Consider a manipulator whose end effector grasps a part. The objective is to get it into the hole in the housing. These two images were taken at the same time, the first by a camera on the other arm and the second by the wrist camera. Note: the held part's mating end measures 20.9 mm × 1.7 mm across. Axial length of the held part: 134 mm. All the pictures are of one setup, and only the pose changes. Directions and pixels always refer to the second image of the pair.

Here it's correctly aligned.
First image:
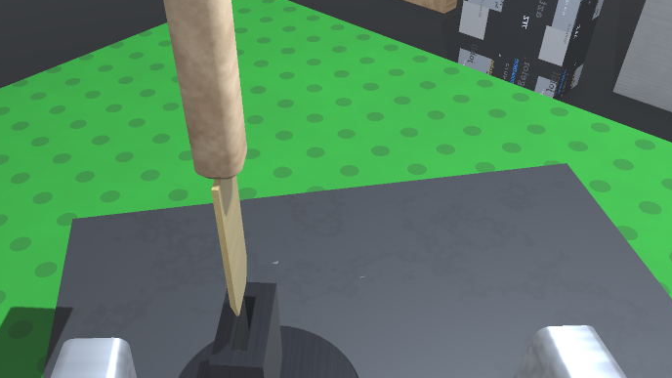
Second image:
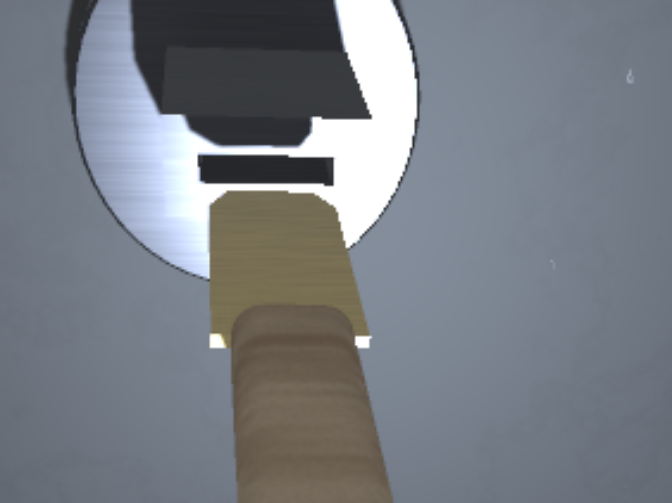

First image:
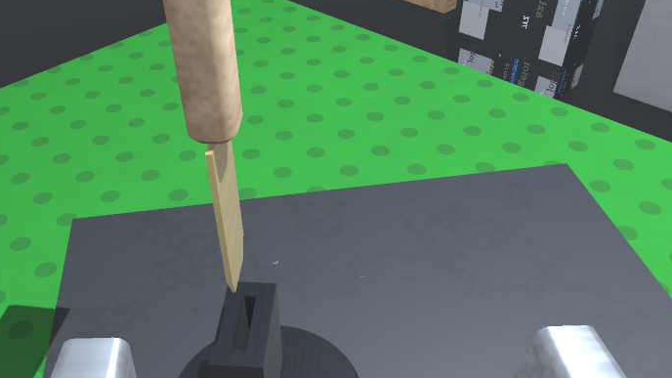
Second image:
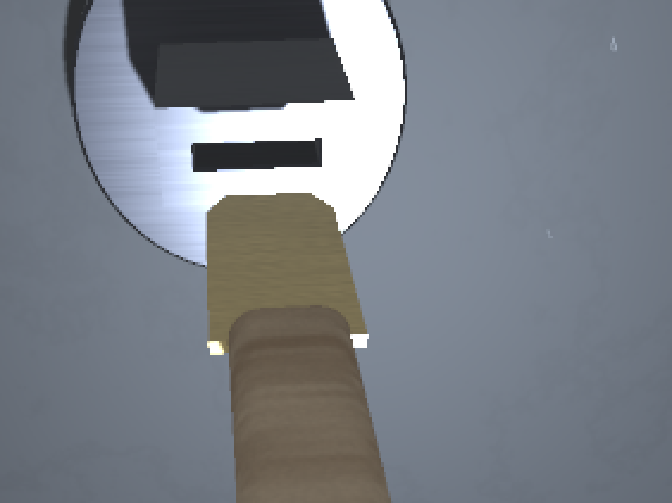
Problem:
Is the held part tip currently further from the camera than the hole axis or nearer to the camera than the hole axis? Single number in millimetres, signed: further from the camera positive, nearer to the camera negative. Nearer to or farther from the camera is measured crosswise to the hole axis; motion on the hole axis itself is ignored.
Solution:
0
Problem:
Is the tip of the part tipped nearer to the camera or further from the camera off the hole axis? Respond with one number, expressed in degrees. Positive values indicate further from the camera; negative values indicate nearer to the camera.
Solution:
0
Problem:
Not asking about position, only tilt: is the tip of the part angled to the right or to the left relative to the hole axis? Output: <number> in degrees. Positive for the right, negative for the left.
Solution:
0
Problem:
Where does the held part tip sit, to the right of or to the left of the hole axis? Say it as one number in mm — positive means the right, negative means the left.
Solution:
1
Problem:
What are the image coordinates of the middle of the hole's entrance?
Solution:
(257,155)
